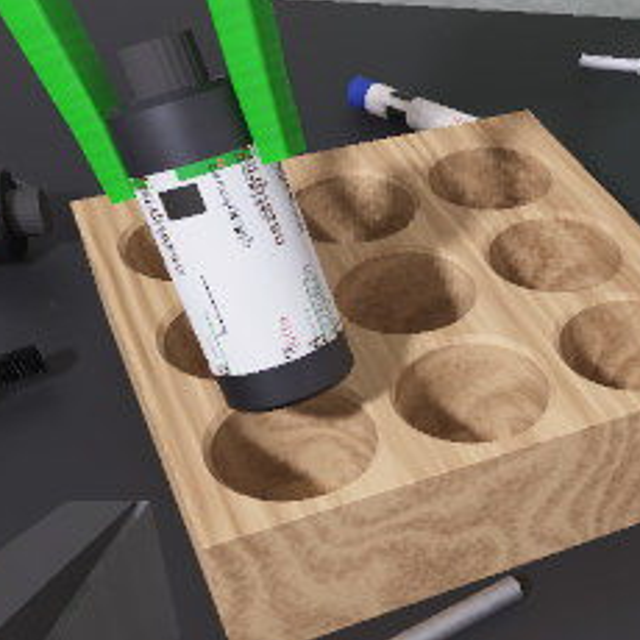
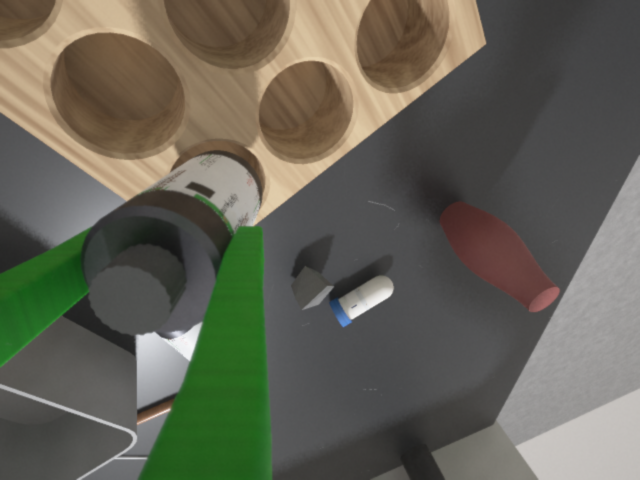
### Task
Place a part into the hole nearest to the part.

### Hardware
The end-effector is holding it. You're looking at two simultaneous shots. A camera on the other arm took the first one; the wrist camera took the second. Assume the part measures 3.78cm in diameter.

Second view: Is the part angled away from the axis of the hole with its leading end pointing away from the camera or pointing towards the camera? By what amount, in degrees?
away, 20 degrees
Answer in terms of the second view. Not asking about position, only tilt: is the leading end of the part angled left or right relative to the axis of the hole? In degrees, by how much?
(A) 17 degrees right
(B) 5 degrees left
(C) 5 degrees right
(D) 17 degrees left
A
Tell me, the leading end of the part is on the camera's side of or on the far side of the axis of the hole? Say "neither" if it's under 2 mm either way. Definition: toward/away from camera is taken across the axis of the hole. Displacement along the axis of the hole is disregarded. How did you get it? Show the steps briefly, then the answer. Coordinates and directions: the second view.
The second view: leading end at (221, 190), hole at (219, 187)
The first view: leading end at (293, 387), hole at (293, 437)
Let g be the gap along the axis, d the offset away from the second view's camera, and s the offset to the right in the second view
s ≈ 0.8 mm
In the second view it looks 1.6 mm out along the axis: 0.52 g + 0.85 d = 1.6
In the first view it looks 14.0 mm out along the axis: 0.75 g - 0.64 d - 0.19 s = 14.0
Solving: g = 13.5 mm, d = -6.3 mm
So: camera's side
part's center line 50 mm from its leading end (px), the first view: (224, 215)
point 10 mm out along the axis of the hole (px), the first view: (288, 411)
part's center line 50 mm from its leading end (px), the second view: (188, 231)
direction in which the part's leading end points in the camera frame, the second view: [0.00, -0.38, 0.92]
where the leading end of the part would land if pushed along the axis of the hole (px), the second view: (217, 176)
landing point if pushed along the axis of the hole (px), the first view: (300, 423)
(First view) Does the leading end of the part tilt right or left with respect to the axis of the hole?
right
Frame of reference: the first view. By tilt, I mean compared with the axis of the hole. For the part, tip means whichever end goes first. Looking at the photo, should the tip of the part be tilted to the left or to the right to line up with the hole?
To the left.
